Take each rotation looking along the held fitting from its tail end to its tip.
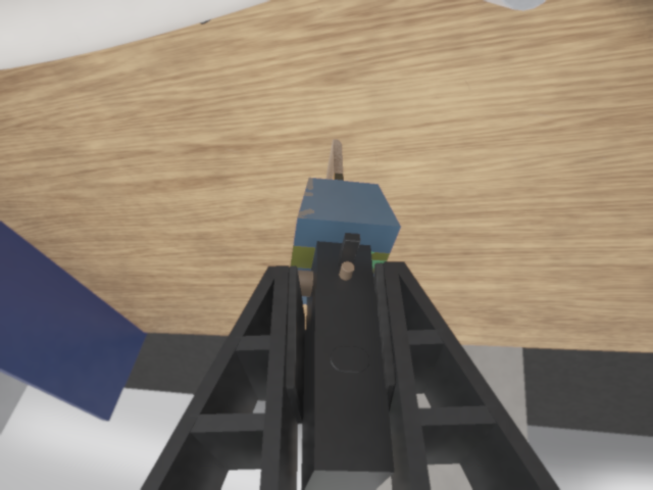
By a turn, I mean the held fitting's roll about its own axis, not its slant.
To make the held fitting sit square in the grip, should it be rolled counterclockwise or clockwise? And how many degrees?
counterclockwise, 10°
